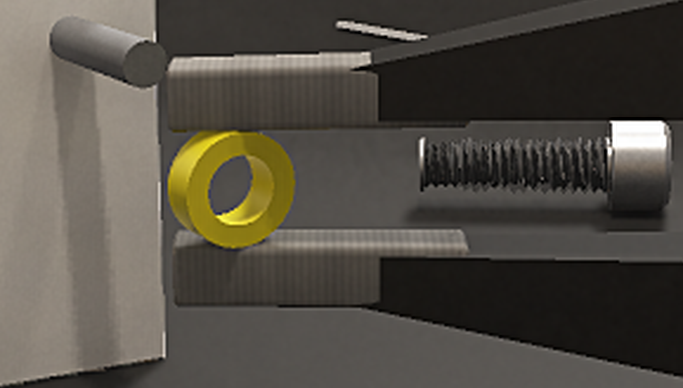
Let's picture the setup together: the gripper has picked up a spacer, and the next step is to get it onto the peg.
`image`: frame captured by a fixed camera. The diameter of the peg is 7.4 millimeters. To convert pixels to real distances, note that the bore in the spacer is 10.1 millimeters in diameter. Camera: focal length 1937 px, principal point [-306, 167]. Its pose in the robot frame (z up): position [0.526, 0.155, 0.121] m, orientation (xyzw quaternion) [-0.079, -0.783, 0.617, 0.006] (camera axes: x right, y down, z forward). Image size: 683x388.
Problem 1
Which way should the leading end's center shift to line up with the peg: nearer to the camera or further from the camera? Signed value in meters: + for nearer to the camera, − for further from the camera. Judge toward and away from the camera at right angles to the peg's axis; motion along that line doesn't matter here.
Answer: 0.005
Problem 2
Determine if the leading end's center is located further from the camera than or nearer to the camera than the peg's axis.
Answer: further
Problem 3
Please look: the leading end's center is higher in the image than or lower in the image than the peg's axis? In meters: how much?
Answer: lower, 0.012 m
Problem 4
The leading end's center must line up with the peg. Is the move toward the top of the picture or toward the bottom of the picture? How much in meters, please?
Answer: up, 0.012 m
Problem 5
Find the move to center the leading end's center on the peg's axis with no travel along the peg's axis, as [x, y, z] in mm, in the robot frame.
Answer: [-0.8, -0.1, 12.9]
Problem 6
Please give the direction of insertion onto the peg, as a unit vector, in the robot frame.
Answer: [0.11, -0.99, 0.00]
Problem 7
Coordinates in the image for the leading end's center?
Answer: [220, 180]
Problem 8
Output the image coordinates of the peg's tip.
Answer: [145, 64]
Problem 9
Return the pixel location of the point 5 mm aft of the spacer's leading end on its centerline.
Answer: [237, 188]
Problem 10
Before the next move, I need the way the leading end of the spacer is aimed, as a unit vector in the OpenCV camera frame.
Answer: [-0.23, -0.21, 0.95]
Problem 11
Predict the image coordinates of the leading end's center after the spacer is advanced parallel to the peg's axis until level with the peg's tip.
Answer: [142, 146]
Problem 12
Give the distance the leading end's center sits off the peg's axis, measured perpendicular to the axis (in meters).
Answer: 0.013 m
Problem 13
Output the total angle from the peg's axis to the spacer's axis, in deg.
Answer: 1°
